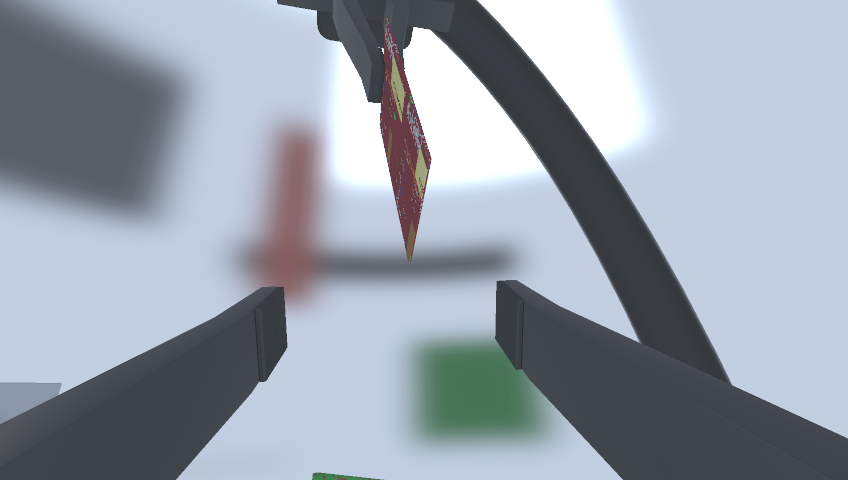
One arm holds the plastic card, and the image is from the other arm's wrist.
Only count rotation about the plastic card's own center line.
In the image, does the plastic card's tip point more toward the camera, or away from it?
Toward
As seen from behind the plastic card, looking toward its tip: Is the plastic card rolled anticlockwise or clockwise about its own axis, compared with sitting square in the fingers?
Clockwise
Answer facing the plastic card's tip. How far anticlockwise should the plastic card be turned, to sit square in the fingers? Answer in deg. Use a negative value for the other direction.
-5
